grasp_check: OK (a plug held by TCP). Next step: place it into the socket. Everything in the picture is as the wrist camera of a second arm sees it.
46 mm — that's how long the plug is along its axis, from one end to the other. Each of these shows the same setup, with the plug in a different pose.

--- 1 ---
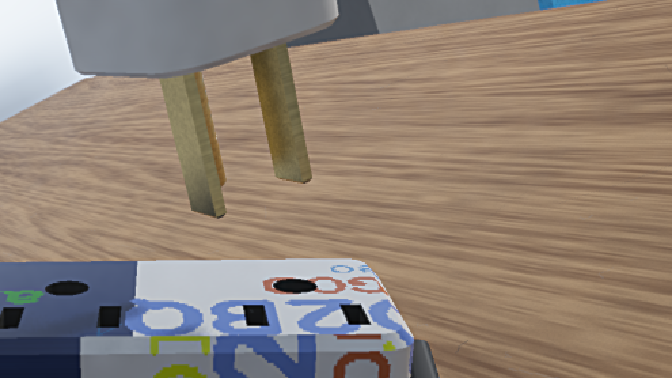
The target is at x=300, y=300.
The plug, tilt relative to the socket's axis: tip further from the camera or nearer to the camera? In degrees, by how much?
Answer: 2 degrees further
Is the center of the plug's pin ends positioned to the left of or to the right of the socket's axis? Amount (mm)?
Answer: 9.4 mm left
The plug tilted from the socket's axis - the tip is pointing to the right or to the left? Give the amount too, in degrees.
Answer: 14 degrees right
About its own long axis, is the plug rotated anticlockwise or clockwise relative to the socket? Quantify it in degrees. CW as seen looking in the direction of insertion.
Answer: 27 degrees anticlockwise
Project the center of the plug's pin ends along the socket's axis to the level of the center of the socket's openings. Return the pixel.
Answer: x=230, y=293

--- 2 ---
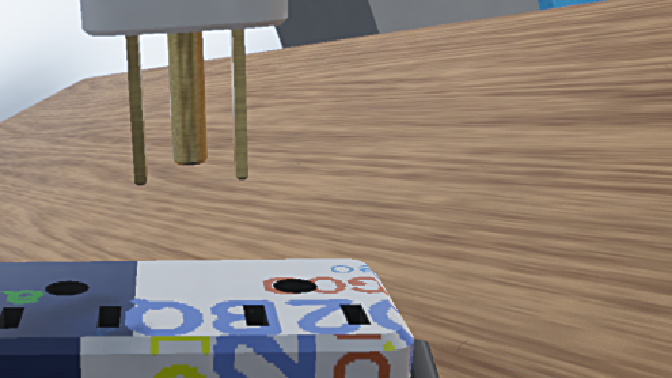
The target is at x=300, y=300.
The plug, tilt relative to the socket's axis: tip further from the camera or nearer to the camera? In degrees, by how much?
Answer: 2 degrees nearer
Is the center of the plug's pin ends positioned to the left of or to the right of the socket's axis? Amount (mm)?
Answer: 14.9 mm left
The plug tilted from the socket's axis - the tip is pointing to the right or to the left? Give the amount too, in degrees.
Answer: 3 degrees right
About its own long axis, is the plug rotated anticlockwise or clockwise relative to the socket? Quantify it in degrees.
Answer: 1 degree clockwise
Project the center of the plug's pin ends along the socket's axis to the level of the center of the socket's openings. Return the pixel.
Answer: x=190, y=283

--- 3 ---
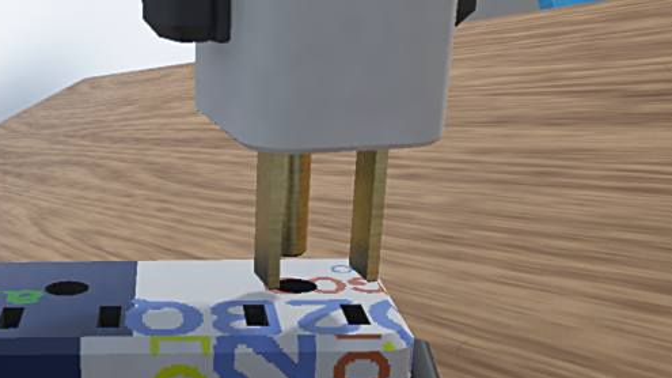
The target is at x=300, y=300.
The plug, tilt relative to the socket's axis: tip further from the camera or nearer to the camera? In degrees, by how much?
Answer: 0 degrees
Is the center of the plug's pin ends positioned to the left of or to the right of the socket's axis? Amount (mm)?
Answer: 0.0 mm
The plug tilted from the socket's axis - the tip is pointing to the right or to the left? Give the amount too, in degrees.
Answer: 0 degrees
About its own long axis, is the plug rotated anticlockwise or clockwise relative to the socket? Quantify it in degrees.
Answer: 11 degrees anticlockwise
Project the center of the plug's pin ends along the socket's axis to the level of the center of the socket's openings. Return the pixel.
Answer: x=300, y=301

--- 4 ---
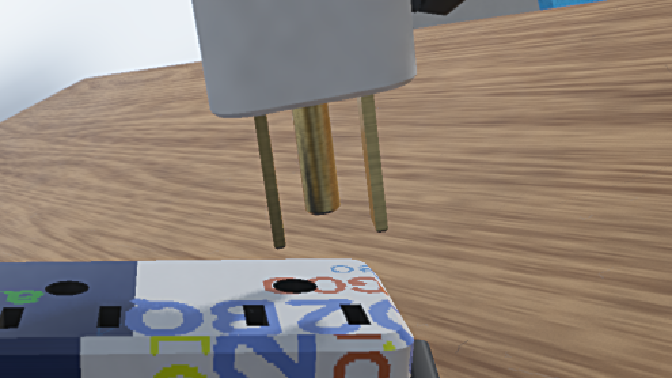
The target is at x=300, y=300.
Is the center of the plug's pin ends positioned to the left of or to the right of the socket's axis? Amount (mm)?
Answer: 2.9 mm right
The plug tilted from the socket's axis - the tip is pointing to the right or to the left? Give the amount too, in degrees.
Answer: 11 degrees right
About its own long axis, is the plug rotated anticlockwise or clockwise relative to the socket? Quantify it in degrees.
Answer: 4 degrees clockwise
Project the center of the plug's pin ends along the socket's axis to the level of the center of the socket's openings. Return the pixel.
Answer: x=322, y=289

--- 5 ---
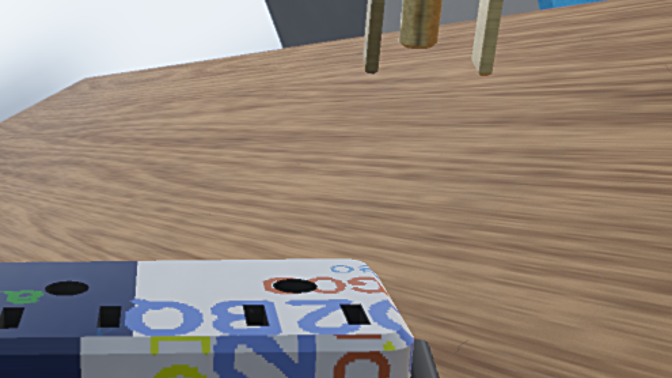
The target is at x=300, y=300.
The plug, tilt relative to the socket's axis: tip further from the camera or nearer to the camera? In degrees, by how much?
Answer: 7 degrees further
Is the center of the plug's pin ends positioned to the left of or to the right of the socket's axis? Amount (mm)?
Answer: 12.9 mm right
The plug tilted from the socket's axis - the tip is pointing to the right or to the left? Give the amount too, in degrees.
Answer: 1 degree left
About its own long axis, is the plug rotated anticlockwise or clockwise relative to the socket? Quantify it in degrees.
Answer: 7 degrees clockwise
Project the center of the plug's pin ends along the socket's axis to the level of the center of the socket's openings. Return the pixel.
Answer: x=399, y=295

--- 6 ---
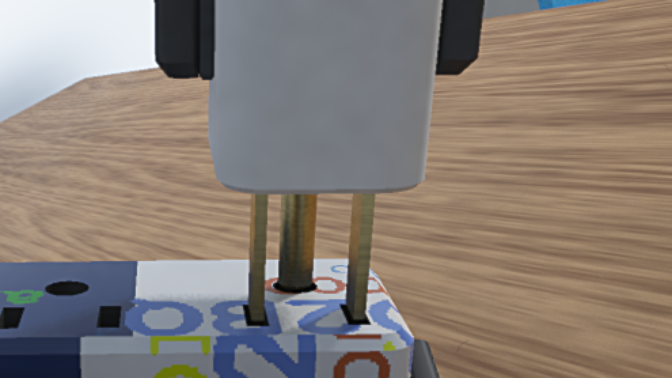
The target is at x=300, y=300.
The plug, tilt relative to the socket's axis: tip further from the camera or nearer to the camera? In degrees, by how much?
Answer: 0 degrees
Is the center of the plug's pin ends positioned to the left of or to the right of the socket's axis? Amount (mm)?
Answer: 0.0 mm
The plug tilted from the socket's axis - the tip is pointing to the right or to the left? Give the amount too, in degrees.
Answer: 0 degrees
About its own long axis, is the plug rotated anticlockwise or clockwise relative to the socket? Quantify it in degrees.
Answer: 0 degrees
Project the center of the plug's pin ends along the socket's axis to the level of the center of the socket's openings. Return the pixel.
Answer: x=300, y=300

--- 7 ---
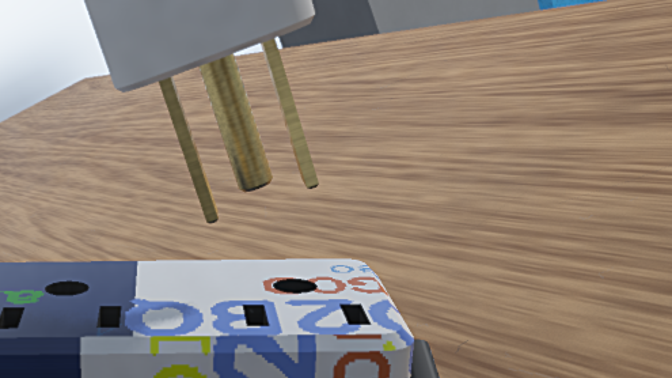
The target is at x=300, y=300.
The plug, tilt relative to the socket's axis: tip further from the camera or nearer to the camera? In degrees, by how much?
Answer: 3 degrees nearer
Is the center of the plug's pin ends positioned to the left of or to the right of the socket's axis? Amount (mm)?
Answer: 5.8 mm left
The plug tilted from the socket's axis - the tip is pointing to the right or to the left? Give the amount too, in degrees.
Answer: 20 degrees right
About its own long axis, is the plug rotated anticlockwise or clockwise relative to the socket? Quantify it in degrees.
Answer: 1 degree clockwise
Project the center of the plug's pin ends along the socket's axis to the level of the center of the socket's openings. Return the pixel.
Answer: x=256, y=296

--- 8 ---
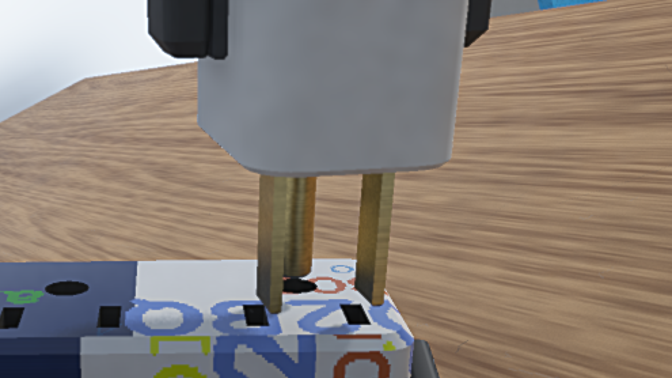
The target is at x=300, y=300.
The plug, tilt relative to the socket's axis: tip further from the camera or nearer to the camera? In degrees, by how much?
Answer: 0 degrees
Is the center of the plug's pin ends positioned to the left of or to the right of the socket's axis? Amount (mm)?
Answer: 0.7 mm right
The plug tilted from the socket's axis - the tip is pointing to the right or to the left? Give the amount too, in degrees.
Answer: 0 degrees
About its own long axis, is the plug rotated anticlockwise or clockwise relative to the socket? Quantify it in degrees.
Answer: 10 degrees anticlockwise
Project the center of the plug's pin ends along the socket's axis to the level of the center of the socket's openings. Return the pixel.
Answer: x=305, y=313
